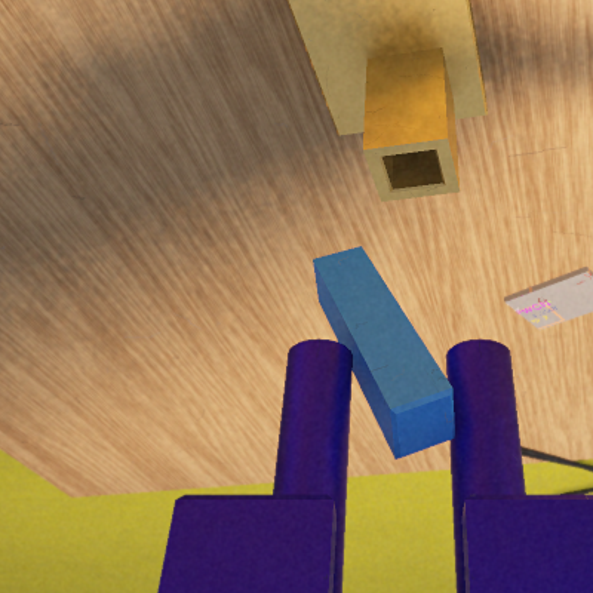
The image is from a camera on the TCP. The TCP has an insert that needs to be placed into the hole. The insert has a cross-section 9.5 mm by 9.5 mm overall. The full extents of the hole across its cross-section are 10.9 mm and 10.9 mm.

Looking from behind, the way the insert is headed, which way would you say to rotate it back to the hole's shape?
Counterclockwise.
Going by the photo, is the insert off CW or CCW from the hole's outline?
It's off 11.4° CW.
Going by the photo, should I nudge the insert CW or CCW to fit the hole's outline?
Nudge it 11.4° CCW.
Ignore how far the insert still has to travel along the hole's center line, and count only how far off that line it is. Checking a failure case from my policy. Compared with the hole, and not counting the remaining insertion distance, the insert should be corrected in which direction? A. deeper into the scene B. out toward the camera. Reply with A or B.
B
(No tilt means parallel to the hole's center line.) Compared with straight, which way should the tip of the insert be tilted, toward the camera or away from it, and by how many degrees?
Toward the camera, 24.5°
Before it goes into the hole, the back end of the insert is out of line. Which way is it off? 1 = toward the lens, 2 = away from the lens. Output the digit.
1
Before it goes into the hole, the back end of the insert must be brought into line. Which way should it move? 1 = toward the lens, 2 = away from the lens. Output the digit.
2
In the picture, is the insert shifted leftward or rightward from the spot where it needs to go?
It's shifted leftward.
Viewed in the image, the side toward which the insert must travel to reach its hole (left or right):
Right
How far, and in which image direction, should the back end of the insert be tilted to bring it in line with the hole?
20.3° to the left
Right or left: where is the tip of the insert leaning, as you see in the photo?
left
